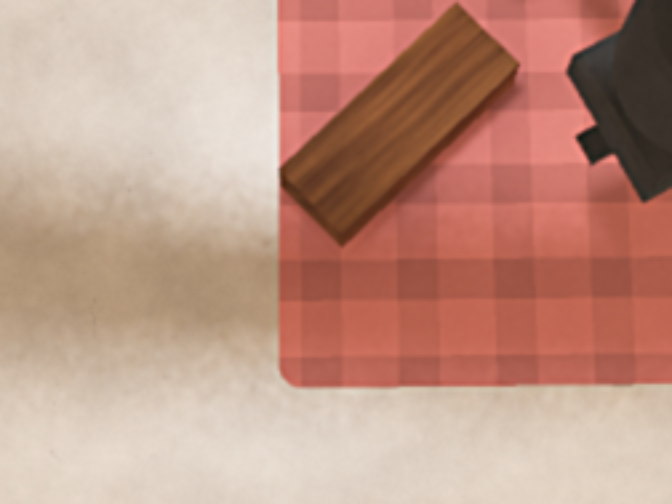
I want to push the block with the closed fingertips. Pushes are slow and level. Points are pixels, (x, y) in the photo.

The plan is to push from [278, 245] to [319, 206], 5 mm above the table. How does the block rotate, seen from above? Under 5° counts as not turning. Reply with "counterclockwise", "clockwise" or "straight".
straight
